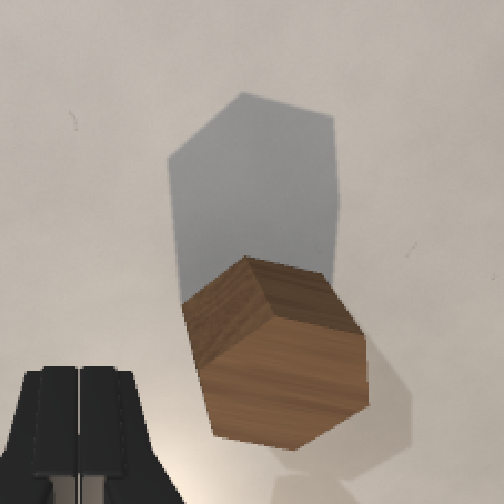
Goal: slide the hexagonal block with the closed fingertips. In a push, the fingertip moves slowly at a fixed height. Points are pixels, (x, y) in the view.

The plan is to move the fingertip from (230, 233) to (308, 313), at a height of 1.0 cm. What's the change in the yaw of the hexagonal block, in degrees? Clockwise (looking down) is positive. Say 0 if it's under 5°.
45
